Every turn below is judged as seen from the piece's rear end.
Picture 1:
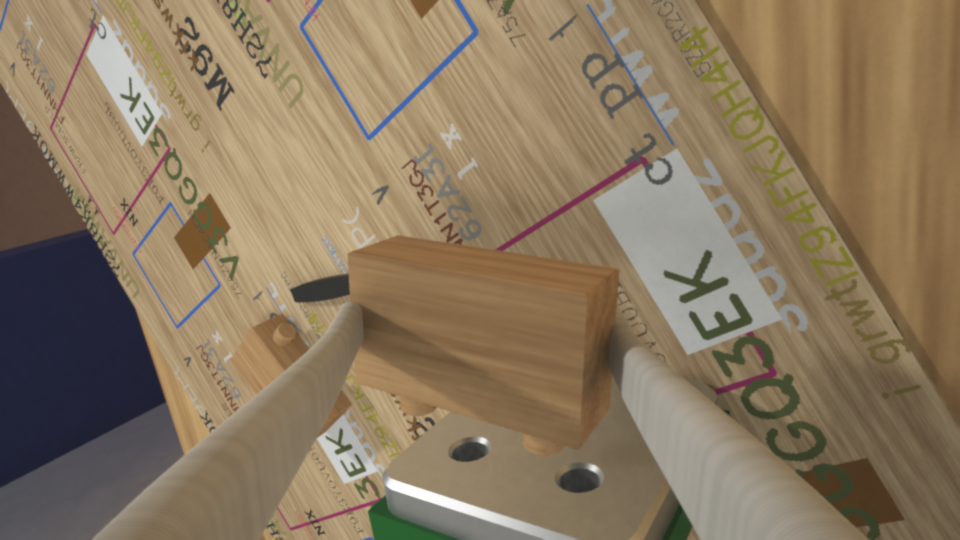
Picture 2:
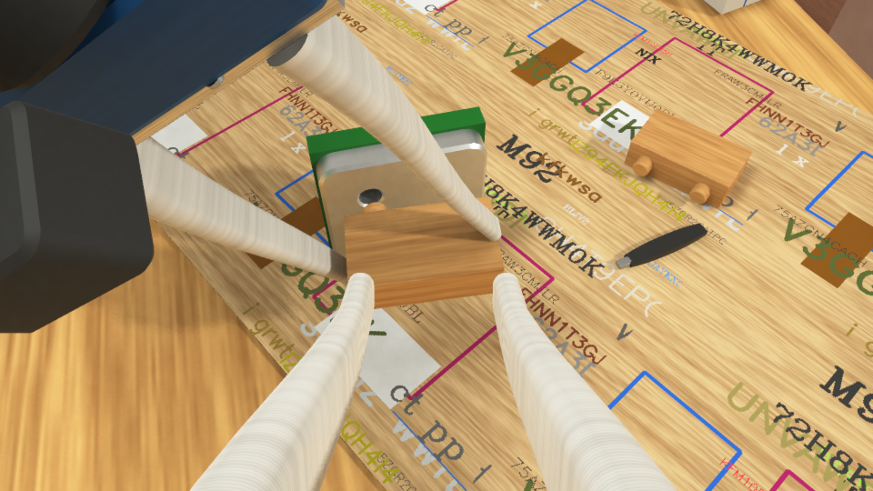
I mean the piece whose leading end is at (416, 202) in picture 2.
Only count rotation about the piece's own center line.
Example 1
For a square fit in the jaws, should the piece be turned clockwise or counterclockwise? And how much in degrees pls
30° counterclockwise
